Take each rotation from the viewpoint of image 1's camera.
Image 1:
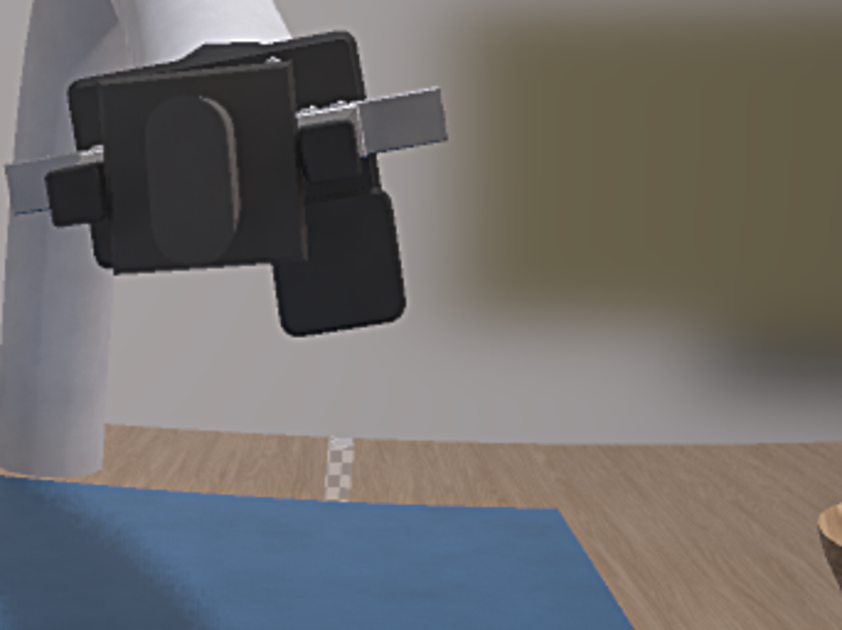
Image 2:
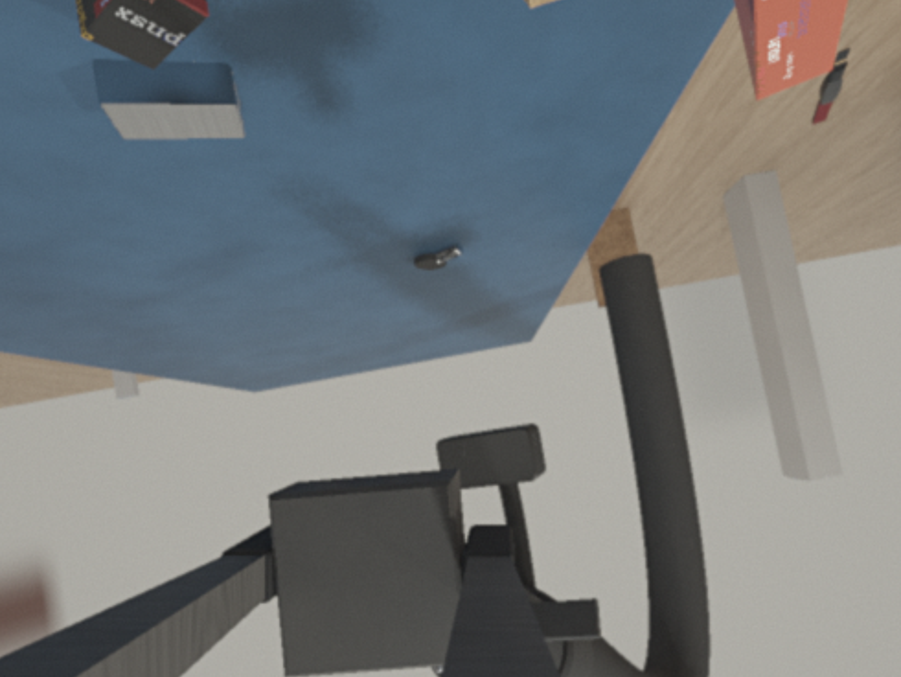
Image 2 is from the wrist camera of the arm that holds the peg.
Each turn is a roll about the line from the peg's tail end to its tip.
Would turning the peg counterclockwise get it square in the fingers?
Yes

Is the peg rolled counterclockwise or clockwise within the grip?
Clockwise

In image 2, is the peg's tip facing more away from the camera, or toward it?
Away
